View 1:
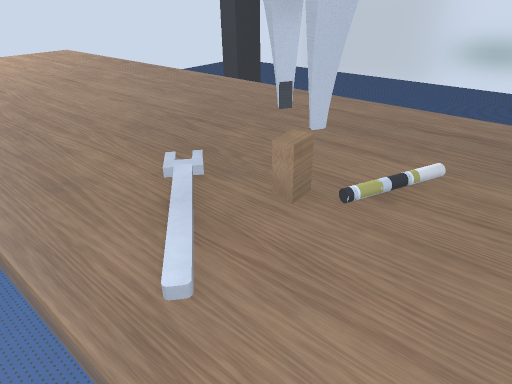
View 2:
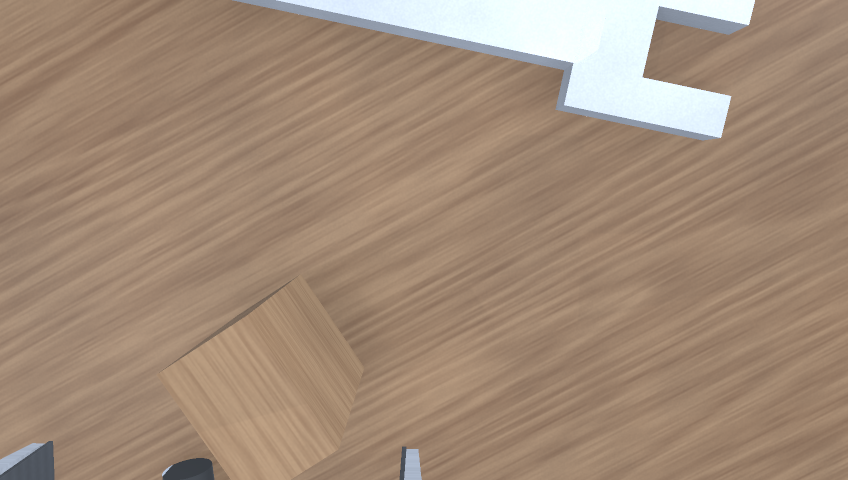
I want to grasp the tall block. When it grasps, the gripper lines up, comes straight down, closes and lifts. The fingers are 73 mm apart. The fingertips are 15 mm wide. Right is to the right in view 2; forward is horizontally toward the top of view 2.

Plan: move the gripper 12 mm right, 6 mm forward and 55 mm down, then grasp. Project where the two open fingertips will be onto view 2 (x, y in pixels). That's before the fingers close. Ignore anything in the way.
(203, 369) and (449, 373)

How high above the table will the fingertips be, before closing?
30 mm

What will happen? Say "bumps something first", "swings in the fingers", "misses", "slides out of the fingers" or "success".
success
